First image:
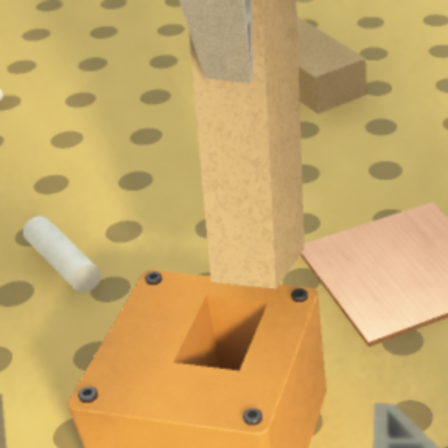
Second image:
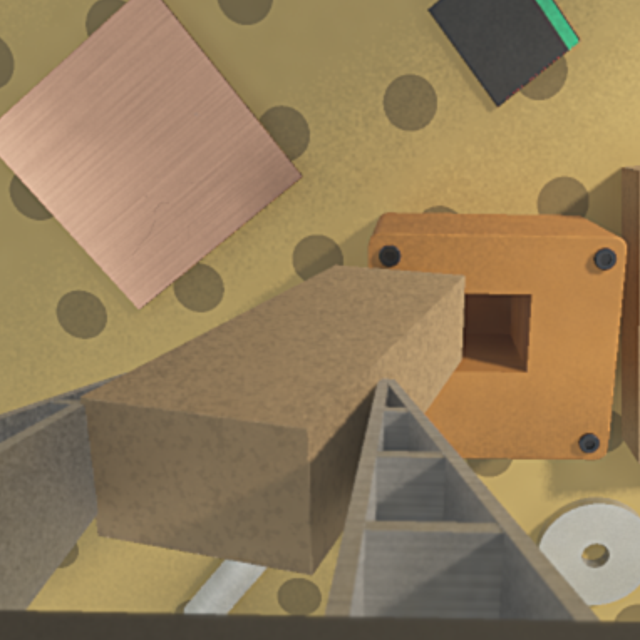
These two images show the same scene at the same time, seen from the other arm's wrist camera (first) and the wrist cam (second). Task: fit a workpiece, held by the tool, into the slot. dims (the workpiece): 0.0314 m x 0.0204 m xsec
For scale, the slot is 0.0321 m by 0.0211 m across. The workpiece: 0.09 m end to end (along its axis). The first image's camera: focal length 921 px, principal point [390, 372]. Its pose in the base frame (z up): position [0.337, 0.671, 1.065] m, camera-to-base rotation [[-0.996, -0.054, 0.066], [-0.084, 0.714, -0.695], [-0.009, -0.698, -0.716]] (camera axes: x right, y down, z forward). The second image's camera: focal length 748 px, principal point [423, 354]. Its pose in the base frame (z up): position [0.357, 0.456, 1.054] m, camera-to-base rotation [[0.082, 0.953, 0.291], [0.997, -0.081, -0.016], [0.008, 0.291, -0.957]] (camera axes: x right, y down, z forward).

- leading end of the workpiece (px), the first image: [259, 265]
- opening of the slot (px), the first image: [222, 331]
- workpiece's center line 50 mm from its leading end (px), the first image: [250, 106]
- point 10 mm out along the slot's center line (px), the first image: [217, 307]
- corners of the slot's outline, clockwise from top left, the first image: [206, 294], [268, 301], [239, 371], [173, 362]
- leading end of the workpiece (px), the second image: [398, 312]
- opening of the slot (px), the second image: [467, 333]
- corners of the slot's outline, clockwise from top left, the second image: [406, 292], [532, 294], [527, 372], [405, 371]
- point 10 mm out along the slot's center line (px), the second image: [470, 343]
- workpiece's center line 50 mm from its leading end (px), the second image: [316, 382]
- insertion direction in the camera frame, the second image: [-0.01, -0.29, 0.96]
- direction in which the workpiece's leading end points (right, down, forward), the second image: [0.26, -0.30, 0.92]
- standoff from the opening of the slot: 13.8 mm
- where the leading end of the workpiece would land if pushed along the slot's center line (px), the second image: [399, 299]
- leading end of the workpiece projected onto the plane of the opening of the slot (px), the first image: [264, 298]
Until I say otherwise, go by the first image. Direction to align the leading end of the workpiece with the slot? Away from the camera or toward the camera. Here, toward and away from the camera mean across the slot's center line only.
toward
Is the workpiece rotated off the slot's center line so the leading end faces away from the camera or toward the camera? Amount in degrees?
toward, 15°
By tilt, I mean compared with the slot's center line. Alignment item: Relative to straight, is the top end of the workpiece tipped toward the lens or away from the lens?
The top end is tipped 15° away from the lens.
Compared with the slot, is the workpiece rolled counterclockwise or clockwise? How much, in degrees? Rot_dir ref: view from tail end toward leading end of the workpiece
clockwise, 1°
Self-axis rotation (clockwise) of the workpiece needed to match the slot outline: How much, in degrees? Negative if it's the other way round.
-1
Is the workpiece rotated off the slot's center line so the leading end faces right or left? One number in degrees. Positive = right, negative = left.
-5
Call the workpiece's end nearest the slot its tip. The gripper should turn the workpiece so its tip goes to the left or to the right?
So the tip goes to the right.
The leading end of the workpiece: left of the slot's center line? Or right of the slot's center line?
right
